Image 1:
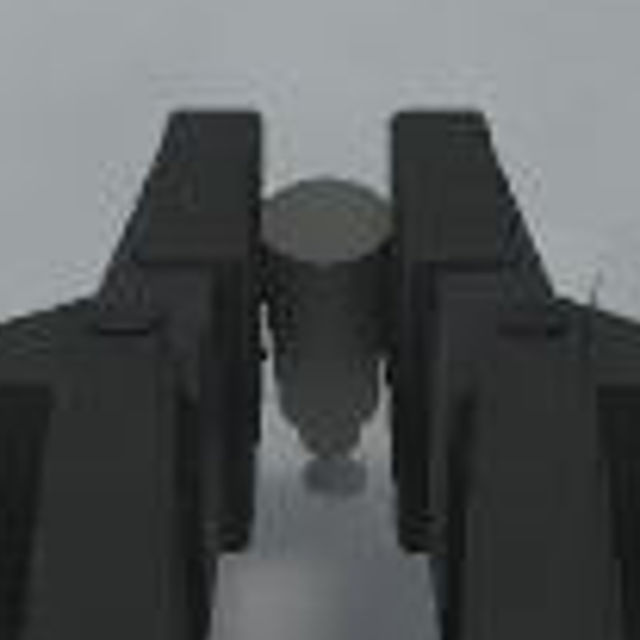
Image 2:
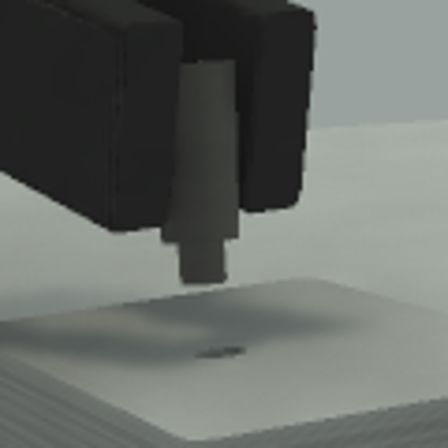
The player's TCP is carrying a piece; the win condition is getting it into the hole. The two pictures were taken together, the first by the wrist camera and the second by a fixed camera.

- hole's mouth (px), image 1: [335, 476]
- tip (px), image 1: [329, 438]
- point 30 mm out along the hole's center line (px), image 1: [343, 232]
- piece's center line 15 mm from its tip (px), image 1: [327, 320]
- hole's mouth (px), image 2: [220, 353]
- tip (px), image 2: [204, 283]
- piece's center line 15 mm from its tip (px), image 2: [194, 159]
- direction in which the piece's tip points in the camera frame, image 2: [0.07, 1.00, 0.06]
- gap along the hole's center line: 8.1 mm
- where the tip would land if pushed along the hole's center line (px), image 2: [209, 349]
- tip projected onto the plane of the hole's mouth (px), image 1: [327, 499]
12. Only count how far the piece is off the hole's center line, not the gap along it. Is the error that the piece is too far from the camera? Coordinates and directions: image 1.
No
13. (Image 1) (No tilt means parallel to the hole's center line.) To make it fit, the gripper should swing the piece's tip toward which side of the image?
Left
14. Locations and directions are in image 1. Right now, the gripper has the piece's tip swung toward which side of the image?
Right
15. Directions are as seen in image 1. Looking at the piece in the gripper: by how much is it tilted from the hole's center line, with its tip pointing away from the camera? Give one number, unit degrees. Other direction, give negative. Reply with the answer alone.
2.3
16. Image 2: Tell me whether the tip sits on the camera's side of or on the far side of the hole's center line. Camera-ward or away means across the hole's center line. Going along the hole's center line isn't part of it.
far side
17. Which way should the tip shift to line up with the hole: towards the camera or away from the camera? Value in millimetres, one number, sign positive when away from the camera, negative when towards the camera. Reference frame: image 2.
-3.0
